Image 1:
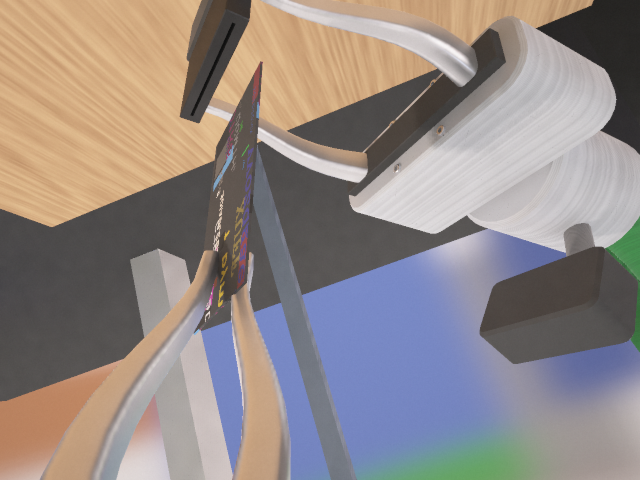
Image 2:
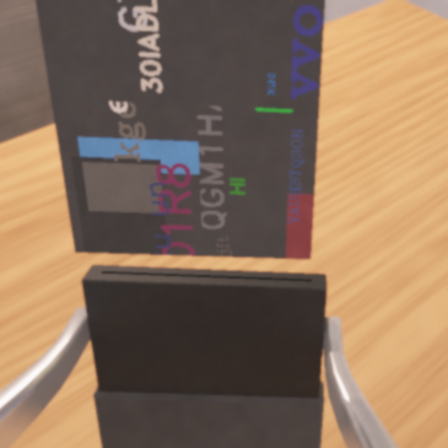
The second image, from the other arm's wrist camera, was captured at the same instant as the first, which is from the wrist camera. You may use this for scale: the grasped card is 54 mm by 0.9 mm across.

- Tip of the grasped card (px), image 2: [194, 255]
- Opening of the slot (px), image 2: [207, 276]
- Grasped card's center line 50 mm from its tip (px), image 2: [183, 20]

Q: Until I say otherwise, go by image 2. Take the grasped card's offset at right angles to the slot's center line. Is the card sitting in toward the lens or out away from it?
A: in
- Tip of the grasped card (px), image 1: [237, 108]
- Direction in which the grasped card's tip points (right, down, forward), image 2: [-0.05, 0.87, 0.48]

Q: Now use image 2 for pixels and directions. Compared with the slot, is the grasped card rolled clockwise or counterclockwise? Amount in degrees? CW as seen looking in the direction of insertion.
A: Counterclockwise, 1°

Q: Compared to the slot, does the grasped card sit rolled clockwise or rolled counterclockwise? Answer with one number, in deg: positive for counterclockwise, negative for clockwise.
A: 1
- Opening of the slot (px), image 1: [210, 74]
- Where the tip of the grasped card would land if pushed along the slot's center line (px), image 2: [196, 300]
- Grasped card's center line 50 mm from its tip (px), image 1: [226, 215]
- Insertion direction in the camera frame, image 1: [0.00, -0.88, 0.47]
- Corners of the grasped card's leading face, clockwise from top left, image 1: [259, 63], [261, 64], [219, 145], [217, 144]
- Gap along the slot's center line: 11.9 mm

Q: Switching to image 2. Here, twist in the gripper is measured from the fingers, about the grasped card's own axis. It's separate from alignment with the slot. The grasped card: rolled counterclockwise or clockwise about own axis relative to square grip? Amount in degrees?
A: Clockwise, 24°
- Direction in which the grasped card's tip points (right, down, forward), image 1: [0.00, -0.88, 0.47]
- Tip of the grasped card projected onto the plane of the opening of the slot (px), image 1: [239, 86]

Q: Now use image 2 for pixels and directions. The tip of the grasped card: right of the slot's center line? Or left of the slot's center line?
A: Left
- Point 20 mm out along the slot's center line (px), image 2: [204, 203]
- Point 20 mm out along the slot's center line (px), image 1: [205, 112]
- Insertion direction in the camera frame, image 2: [-0.05, 0.87, 0.48]

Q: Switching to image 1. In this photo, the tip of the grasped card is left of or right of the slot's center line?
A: Right

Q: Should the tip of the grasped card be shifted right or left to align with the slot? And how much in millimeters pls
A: Left, 11.9 mm
